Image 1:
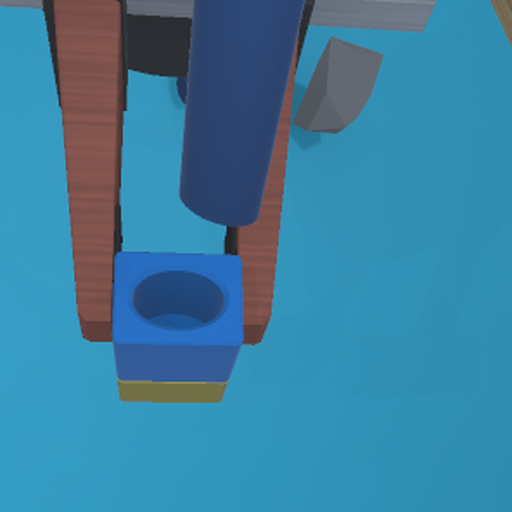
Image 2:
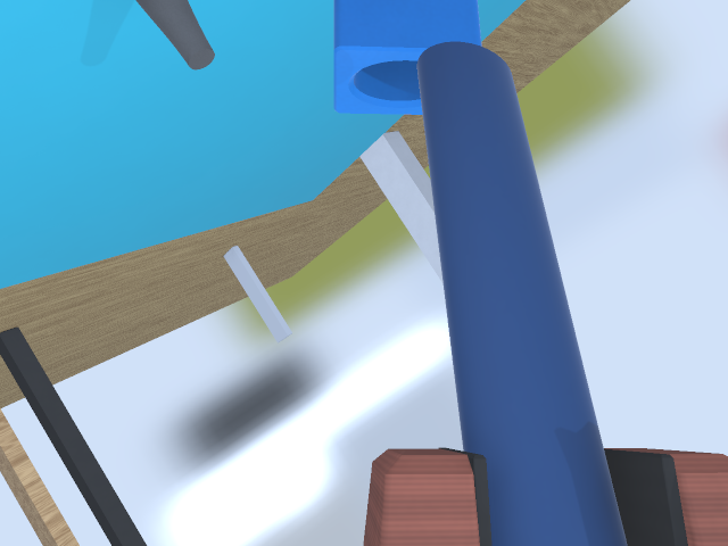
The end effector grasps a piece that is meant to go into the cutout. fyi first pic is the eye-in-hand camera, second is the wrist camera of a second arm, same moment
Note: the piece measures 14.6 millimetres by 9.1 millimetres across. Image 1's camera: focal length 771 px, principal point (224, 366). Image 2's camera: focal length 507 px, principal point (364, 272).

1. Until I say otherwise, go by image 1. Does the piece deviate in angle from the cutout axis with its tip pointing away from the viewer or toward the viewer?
Toward

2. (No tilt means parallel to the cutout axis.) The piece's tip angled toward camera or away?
toward

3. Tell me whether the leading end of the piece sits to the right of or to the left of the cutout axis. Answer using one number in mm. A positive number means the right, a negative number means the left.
4.5

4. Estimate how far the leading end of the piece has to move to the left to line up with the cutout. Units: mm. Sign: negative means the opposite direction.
4.5

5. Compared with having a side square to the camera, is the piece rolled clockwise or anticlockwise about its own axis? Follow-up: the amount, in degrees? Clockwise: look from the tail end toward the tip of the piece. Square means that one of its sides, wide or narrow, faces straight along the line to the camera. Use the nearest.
Clockwise, 17°

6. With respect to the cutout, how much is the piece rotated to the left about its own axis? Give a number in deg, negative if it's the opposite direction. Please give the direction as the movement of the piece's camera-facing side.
25

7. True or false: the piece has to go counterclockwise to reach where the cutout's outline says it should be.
True.

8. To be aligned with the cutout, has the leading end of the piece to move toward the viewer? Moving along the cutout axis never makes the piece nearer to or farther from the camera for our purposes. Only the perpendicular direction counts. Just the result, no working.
Yes

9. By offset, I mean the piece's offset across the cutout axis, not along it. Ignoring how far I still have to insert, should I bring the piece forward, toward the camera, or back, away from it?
I should bring it forward.
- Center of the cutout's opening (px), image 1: (178, 297)
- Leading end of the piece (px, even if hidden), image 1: (218, 205)
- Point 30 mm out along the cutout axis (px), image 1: (187, 214)
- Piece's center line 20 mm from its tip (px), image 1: (231, 116)
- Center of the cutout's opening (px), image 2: (402, 85)
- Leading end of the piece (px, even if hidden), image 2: (464, 70)
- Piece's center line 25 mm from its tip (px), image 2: (493, 224)
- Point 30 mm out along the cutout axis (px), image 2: (409, 258)
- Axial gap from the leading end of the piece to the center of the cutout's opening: 7.6 mm
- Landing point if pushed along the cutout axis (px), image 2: (461, 24)
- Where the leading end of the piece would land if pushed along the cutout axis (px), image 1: (214, 226)

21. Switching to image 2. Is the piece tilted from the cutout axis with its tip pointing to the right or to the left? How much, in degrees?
Left, 3°

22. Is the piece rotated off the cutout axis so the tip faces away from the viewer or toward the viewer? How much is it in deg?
Away, 12°

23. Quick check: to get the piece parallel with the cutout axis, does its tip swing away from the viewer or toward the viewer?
Toward
